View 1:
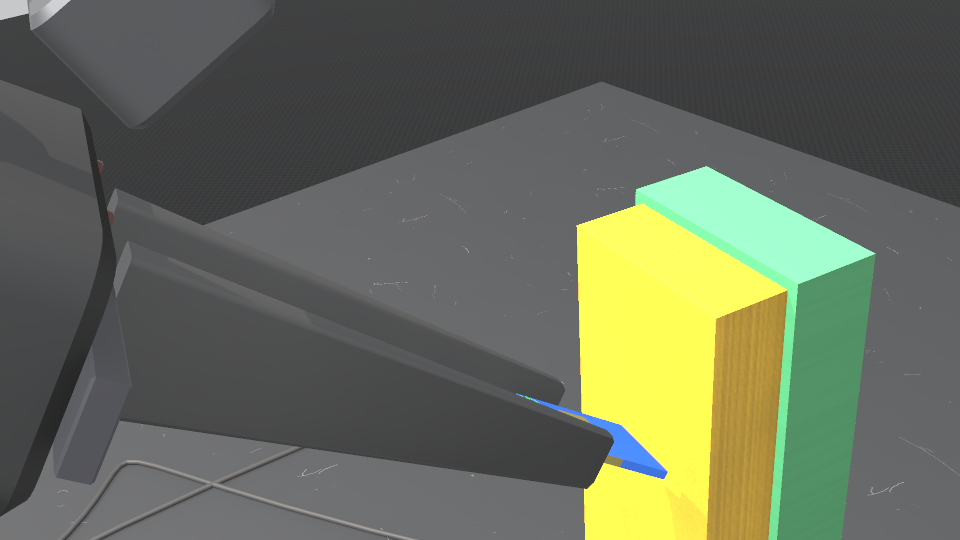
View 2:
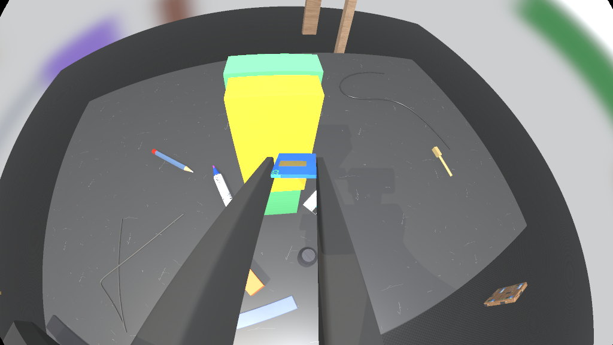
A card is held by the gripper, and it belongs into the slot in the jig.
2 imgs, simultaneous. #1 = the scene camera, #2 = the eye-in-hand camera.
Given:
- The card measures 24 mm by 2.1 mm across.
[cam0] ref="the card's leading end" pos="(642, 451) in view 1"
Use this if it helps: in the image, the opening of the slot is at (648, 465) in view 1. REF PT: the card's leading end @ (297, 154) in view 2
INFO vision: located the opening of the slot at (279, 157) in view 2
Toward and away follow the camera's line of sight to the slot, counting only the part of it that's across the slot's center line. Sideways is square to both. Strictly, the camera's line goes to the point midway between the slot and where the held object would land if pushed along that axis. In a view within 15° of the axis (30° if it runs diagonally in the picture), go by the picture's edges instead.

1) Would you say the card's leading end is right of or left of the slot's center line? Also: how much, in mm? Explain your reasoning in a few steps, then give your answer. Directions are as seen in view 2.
Leading end at (297, 154), slot at (279, 157)
Gap along the axis ≈ 10.0 mm
Pushed straight in, it lands at (295, 143)
Its miss has a component of 17.2 px right
Scale that way ≈ 1.41 px/mm
Offset = 17.2 / 1.41 = 12.2 mm
Final answer: Right, 12.2 mm
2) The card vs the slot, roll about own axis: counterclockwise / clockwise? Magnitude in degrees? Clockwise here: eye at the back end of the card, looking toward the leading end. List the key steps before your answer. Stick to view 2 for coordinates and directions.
Across its leading end, its midline runs from (279, 154) to (315, 154)
Matched to the slot, that would run from (279, 153) to (315, 156)
So it's rolled about 4° counterclockwise
Final answer: Counterclockwise, 4°
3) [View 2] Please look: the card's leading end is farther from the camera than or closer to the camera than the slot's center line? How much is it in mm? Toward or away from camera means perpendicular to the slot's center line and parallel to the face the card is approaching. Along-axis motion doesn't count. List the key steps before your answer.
View 2: leading end at (297, 154), slot at (279, 157)
View 1: leading end at (642, 451), slot at (648, 465)
Let g be the gap along the axis, d the offset away from view 2's camera, and s the offset to the right in view 2
s ≈ 12.2 mm
In view 2 it looks -0.9 mm out along the axis: 0.81 g + 0.58 d - 0.03 s = -0.9
In view 1 it looks -3.5 mm across the axis (down is positive): 0.76 d + 0.64 s = -3.5
Solving: g = 10.0 mm, d = -14.9 mm
Final answer: Closer, 14.9 mm
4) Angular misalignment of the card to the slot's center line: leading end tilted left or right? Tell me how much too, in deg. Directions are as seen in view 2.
Right, 8°
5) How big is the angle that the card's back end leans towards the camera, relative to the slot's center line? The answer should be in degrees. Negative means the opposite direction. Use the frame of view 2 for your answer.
34
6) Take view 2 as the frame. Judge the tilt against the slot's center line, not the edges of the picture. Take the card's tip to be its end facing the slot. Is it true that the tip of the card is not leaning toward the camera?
Yes
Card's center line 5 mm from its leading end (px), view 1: (626, 446)
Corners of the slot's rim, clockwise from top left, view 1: (619, 433), (680, 486), (680, 499), (619, 445)
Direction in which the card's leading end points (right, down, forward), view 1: [0.85, 0.30, 0.44]
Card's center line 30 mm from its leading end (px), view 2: (293, 174)
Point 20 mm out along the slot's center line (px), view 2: (281, 181)
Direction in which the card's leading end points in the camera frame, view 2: [0.02, -0.45, 0.90]
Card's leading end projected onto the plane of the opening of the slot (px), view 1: (675, 436)
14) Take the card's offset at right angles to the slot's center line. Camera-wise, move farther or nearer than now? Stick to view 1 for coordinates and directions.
Farther
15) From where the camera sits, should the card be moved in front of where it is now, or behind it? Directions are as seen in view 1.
behind
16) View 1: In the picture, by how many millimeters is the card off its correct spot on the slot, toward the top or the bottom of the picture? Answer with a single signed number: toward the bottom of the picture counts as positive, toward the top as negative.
-3.7 mm
